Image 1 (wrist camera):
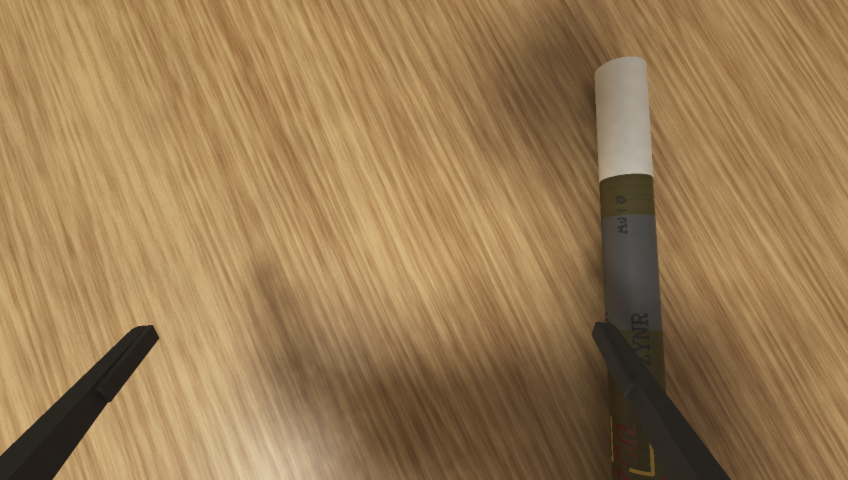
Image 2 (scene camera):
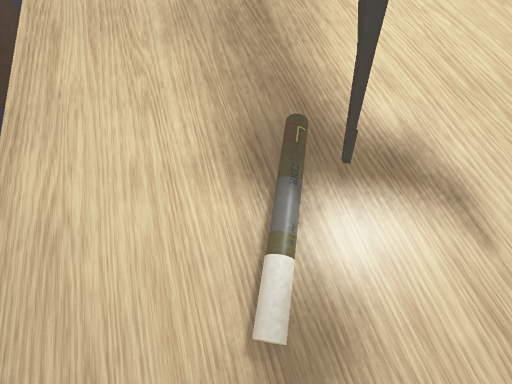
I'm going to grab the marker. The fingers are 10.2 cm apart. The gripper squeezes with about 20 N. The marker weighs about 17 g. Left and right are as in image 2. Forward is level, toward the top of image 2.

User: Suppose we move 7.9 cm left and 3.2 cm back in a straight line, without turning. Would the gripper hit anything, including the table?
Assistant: No.
